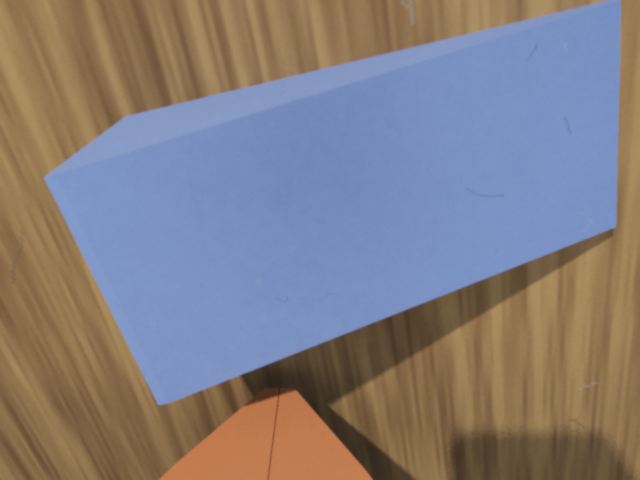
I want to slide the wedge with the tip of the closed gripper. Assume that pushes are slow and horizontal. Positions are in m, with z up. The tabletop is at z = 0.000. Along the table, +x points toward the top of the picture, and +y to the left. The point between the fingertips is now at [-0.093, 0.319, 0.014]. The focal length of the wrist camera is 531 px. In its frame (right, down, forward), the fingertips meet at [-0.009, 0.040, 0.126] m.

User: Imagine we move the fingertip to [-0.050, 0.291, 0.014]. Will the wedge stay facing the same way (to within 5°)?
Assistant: No.

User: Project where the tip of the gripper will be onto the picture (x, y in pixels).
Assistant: [413, 247]

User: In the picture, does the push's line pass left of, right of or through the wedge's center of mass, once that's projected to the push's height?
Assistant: Right of it

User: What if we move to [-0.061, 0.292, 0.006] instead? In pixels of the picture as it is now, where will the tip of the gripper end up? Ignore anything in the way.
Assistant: [398, 275]

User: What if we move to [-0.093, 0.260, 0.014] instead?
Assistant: [526, 410]
